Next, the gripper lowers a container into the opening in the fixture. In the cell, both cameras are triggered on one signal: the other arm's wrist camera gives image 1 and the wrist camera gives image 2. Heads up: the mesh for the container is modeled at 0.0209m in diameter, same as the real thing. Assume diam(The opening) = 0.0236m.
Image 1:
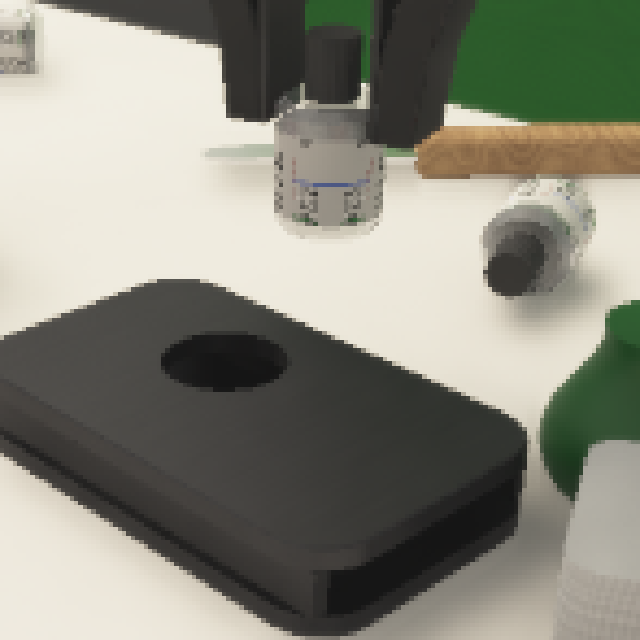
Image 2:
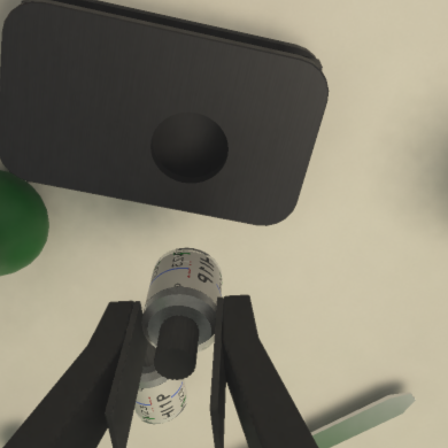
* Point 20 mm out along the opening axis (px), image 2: [183, 178]
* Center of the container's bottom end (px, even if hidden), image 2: [188, 272]
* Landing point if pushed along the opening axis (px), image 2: [192, 245]
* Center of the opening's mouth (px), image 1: [224, 360]
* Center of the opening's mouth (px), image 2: [189, 148]
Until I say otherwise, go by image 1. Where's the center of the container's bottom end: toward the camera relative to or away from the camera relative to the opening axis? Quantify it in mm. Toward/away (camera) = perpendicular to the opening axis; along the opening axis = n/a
Away, 29.3 mm
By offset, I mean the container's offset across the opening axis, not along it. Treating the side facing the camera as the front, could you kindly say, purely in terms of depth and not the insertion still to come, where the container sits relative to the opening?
Behind it
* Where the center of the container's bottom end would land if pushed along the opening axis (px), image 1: [324, 294]
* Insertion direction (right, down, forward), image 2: [0.01, -0.43, 0.90]
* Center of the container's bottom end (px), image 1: [327, 225]
